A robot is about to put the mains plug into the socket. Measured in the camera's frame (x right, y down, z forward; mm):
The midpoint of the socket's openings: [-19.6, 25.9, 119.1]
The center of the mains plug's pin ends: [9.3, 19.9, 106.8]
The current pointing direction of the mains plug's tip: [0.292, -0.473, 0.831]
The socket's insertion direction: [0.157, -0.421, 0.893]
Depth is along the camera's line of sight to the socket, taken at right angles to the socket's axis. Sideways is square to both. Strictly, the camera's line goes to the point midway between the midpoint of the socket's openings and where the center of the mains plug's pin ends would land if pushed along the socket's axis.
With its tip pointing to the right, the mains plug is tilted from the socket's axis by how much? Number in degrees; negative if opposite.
6.5
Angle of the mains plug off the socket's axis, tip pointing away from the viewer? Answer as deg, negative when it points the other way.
-6.3
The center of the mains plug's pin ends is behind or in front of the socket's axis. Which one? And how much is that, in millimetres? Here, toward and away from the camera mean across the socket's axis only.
in front, 18.4 mm
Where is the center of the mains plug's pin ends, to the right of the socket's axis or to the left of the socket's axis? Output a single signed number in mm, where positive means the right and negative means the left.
25.8
